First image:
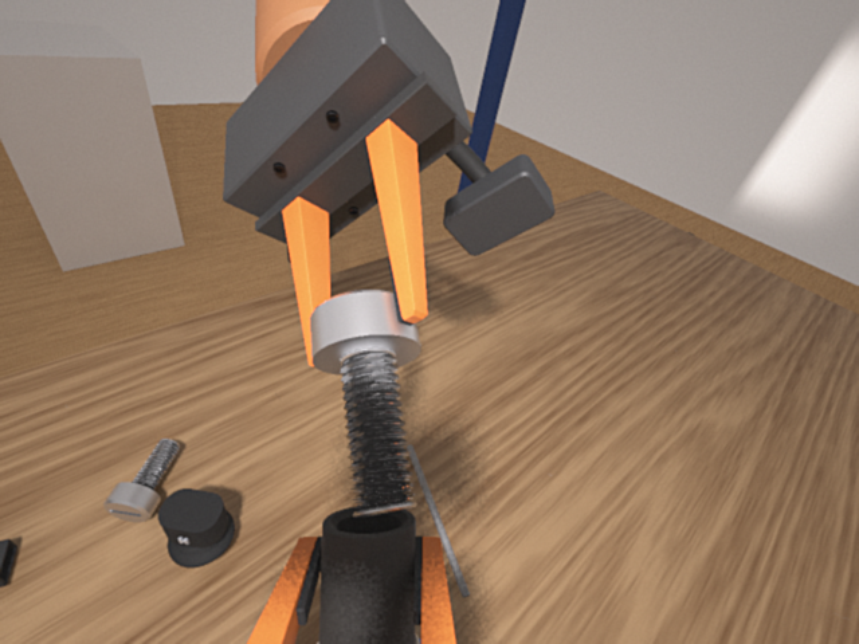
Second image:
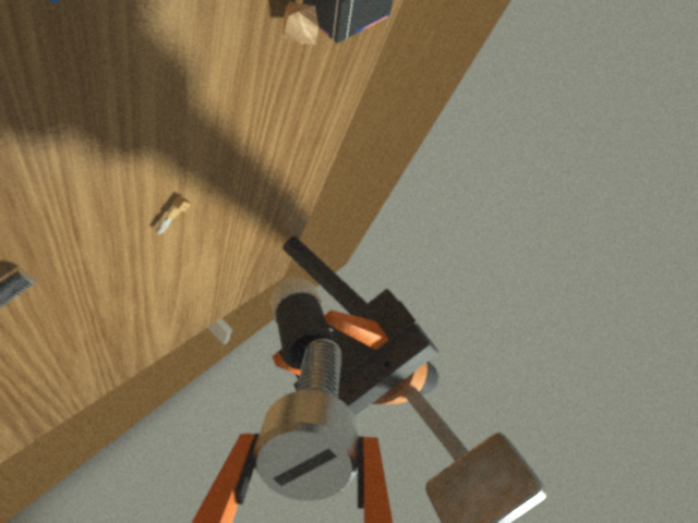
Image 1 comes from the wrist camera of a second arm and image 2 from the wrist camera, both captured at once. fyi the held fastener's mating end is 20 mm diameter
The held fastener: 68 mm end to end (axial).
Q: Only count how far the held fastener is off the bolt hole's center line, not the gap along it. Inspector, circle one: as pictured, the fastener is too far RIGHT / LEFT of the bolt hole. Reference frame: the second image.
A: Right
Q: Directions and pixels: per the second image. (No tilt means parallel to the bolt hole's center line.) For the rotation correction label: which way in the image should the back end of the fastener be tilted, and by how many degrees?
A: Right, 17°
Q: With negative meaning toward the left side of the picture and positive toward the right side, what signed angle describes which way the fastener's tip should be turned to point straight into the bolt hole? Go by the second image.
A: -17°
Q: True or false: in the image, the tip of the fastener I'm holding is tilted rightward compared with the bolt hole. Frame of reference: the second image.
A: True
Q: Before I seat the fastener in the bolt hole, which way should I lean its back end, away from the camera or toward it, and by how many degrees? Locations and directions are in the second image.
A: Away from the camera, by 12 degrees.
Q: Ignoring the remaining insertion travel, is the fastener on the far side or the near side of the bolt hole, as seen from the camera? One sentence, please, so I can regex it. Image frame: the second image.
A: It is on the far side.
